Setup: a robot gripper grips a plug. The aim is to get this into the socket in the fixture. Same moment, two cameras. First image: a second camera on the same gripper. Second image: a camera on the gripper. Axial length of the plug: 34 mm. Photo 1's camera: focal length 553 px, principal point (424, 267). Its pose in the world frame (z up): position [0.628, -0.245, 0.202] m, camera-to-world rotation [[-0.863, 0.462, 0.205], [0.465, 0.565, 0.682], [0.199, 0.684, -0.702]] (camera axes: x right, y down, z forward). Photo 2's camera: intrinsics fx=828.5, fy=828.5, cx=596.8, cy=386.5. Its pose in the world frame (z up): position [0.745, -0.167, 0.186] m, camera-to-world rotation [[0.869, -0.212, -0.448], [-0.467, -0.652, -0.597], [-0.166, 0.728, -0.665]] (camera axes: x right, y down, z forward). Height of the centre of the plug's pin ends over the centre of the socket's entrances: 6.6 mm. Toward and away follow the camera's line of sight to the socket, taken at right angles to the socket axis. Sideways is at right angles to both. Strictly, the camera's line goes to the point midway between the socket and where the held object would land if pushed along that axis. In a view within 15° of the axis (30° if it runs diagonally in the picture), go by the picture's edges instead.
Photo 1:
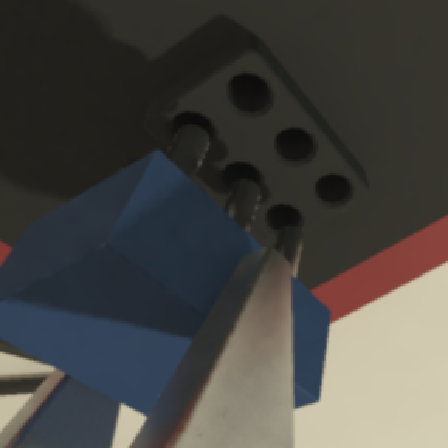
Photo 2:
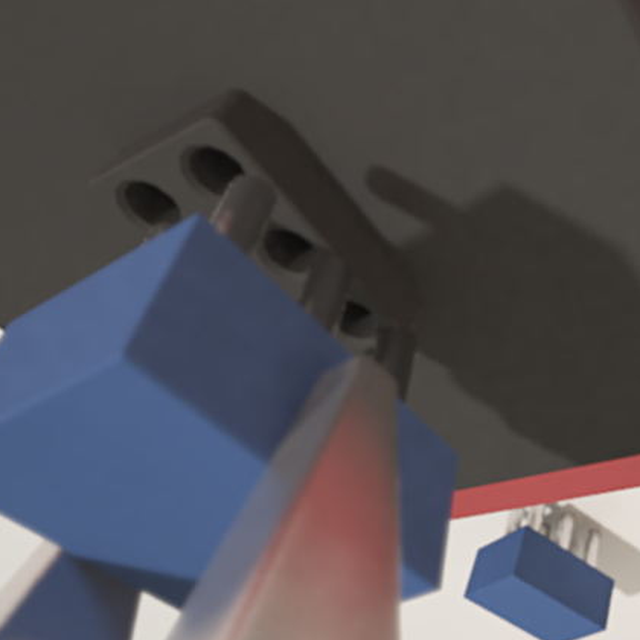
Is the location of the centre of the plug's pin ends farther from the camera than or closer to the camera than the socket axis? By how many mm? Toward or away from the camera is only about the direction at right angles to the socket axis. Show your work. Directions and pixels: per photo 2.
Photo 2: leading end at (292, 293), socket at (255, 268)
Photo 1: leading end at (220, 203), socket at (267, 163)
Let g be the gap along the axis, d the offset away from photo 2's camera, and s the offset to the right in photo 2
s ≈ 5.0 mm
In photo 2 it looks 0.1 mm out along the axis: 0.77 g + 0.64 d - 0.02 s = 0.1
In photo 1 it looks 7.3 mm out along the axis: 0.54 g - 0.75 d - 0.38 s = 7.3
Solving: g = 6.5 mm, d = -7.6 mm
So: closer, 7.6 mm
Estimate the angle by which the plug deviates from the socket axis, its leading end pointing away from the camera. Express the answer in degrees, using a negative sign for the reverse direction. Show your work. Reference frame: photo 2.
If it were straight, the plug would be seen about 50° from end-on
It's seen about 43° from end-on
Its tail end leans 50 - 43 = 7° closer to the camera, so its leading end points farther from the camera
So: 7
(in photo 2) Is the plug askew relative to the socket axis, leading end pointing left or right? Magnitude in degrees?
left, 7°
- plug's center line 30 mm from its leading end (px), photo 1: (167, 342)
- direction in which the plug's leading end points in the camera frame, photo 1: [-0.02, -0.72, 0.70]
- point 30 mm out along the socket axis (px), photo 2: (125, 455)
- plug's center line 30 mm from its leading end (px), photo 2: (214, 502)
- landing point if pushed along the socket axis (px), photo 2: (314, 258)
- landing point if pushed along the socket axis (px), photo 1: (222, 182)
